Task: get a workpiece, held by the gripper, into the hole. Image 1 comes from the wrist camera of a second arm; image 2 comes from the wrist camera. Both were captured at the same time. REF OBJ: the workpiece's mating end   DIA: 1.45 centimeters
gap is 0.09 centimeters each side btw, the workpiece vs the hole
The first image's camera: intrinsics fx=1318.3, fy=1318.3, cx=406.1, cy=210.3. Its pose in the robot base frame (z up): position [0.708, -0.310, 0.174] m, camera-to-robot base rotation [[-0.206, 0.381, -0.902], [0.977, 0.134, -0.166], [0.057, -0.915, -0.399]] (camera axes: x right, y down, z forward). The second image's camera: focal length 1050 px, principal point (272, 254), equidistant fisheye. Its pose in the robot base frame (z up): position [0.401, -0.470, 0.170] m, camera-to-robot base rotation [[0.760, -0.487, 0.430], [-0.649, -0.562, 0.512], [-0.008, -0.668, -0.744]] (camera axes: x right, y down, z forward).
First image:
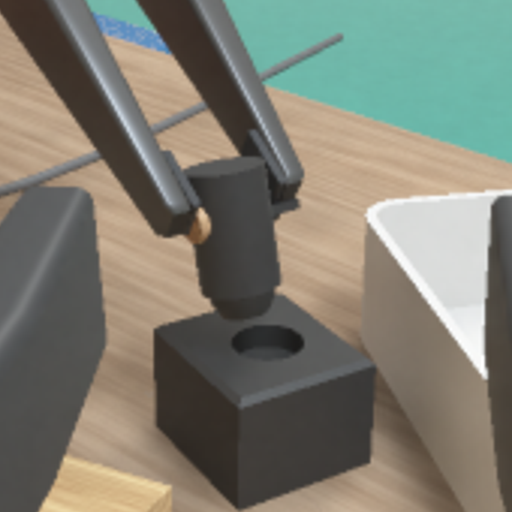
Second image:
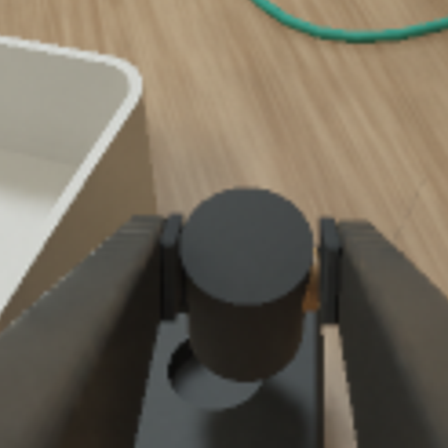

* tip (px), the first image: (245, 312)
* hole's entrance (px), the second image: (216, 368)
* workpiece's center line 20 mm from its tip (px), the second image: (246, 288)
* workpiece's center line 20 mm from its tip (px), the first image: (231, 224)
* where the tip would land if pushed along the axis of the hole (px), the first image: (245, 345)
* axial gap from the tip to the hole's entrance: 8.5 mm
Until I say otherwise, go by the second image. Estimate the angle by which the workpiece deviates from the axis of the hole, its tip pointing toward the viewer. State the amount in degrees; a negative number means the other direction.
-13.4
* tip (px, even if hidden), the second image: (245, 344)
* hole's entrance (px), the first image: (267, 342)
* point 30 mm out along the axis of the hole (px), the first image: (270, 219)
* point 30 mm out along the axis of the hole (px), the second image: (206, 247)
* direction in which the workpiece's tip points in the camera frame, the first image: [0.11, 0.96, 0.25]
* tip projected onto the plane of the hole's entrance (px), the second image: (246, 375)
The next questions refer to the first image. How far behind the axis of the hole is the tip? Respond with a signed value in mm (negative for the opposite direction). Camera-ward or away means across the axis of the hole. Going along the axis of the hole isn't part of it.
-1.6
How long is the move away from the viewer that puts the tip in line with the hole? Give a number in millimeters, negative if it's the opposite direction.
1.6
